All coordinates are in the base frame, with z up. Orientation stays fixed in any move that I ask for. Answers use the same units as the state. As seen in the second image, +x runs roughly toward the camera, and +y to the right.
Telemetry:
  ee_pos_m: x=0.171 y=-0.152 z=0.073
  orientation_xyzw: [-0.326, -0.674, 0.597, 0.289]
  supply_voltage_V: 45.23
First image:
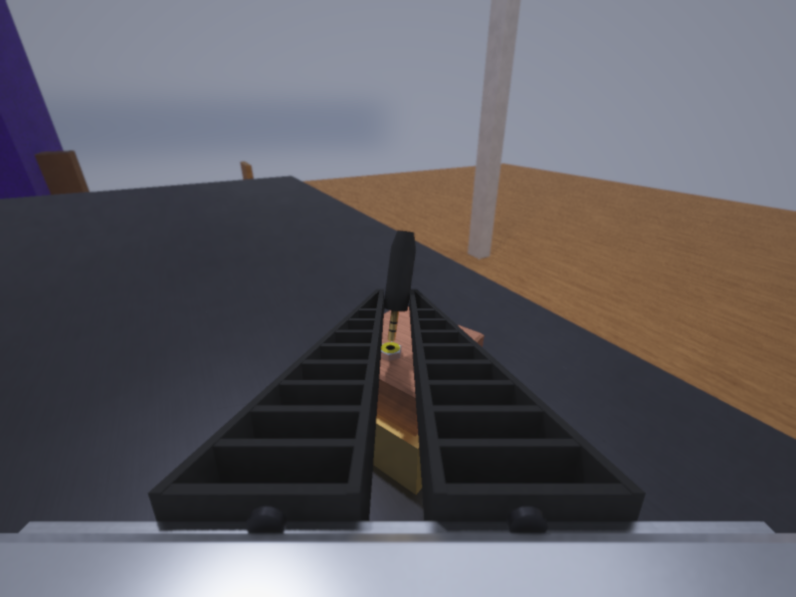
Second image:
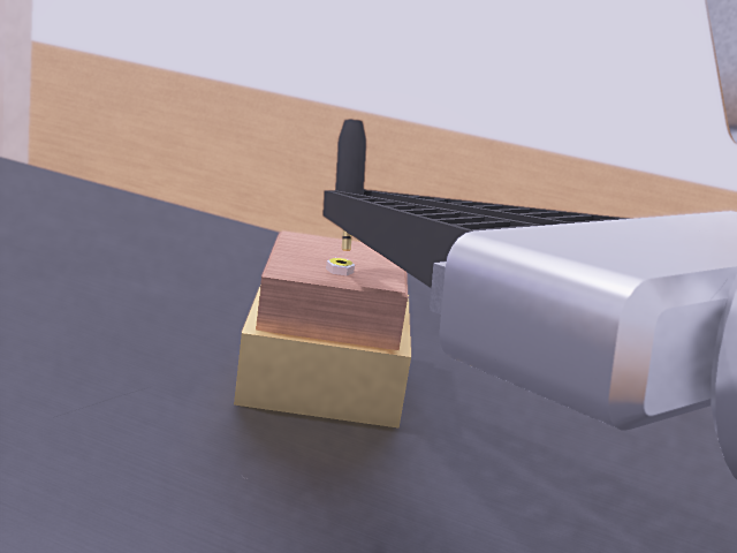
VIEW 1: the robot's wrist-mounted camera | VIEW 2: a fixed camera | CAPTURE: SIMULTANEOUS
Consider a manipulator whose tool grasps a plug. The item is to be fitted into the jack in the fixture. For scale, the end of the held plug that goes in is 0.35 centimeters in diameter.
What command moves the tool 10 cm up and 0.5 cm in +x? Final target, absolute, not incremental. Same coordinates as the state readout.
x=0.176 y=-0.152 z=0.173
